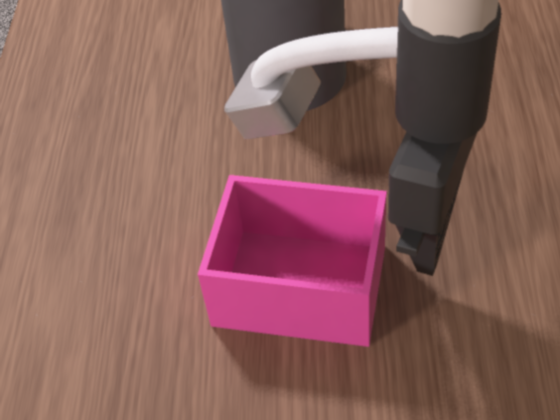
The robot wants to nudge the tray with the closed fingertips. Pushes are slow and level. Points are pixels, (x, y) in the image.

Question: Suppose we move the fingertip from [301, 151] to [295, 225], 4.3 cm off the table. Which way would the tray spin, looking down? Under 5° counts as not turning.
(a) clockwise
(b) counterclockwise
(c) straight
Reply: c

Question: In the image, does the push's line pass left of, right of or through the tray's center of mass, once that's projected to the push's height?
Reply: Through it

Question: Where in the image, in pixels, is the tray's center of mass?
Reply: [298, 264]

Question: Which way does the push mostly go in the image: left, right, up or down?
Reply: down
